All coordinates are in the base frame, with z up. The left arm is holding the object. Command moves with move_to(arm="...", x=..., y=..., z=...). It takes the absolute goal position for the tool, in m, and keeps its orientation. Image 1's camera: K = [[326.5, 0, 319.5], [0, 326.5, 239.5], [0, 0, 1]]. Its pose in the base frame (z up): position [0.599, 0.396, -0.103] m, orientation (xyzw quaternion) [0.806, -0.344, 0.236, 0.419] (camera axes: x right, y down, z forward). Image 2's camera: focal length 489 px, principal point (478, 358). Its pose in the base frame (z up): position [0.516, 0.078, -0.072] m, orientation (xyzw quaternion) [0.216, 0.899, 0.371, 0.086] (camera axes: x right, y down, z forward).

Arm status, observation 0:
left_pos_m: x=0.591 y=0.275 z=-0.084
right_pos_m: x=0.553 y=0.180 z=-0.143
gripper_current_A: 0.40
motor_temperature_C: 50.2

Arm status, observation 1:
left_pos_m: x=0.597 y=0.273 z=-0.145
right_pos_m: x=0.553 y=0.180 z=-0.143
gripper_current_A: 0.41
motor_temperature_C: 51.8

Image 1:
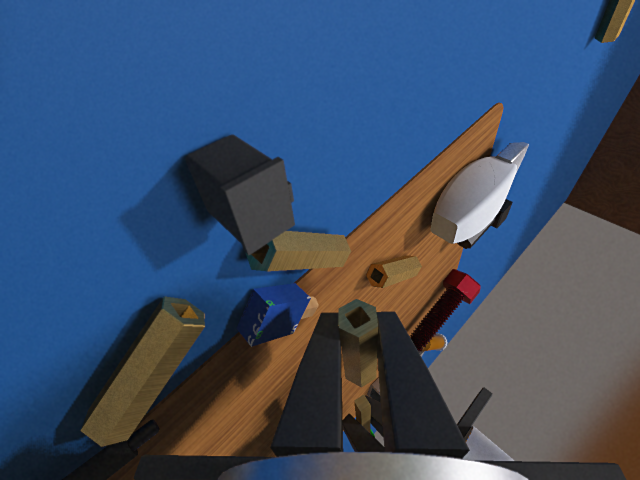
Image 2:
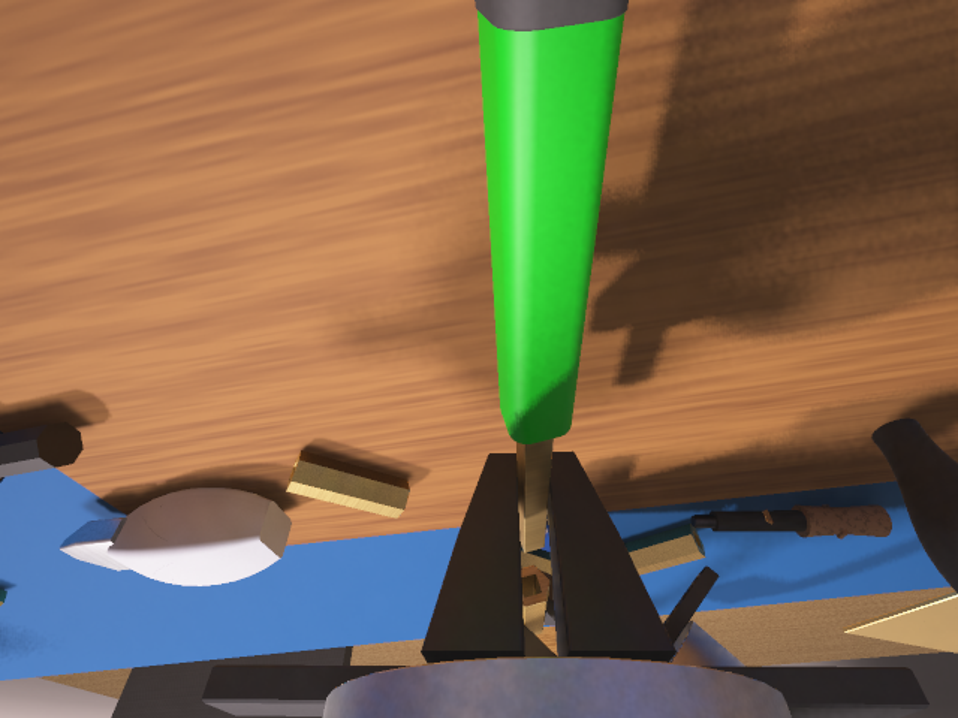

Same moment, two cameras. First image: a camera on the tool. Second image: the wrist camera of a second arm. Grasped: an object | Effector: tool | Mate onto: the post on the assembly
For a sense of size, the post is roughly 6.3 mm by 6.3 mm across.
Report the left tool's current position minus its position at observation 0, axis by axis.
x=0.006 y=-0.002 z=-0.061
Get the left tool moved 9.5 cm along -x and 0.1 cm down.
move_to(arm="left", x=0.502, y=0.273, z=-0.146)
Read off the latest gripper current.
0.41 A
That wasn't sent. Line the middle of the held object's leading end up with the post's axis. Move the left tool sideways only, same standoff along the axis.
move_to(arm="left", x=0.597, y=0.273, z=-0.145)
